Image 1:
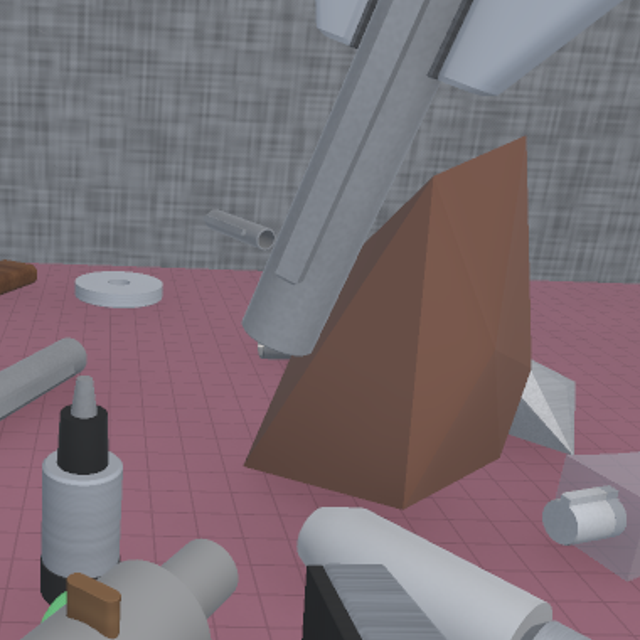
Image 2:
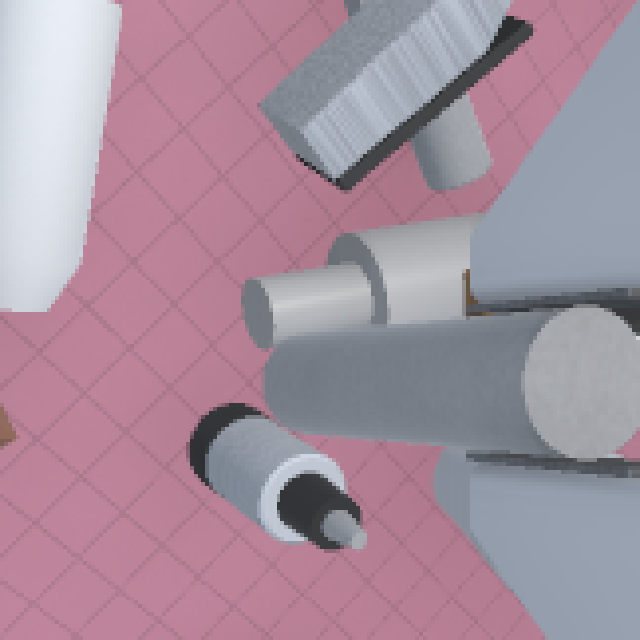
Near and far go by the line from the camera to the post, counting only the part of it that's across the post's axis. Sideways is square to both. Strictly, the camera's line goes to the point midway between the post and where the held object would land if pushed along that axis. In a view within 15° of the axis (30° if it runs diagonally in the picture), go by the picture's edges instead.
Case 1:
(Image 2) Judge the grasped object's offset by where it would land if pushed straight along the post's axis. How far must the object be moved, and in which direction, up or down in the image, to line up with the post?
12.8 mm down
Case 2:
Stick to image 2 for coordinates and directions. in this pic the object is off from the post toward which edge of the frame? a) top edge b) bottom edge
a
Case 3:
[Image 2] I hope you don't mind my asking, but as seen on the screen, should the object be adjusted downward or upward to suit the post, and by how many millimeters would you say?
Downward, 12.8 mm
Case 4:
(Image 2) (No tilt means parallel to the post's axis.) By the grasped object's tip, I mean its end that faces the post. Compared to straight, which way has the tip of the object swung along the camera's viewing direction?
Away from the camera
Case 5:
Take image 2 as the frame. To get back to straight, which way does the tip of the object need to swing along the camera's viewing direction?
Toward the camera
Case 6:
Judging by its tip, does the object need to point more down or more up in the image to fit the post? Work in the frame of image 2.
up
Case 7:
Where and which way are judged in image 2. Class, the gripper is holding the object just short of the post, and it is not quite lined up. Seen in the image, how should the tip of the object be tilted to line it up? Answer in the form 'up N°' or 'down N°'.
up 10°
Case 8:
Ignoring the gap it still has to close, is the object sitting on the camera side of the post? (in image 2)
Yes
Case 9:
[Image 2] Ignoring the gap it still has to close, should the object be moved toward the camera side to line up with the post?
No
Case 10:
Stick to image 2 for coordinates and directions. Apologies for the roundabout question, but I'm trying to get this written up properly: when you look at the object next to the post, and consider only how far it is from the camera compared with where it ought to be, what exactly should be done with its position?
Move it farther from the camera
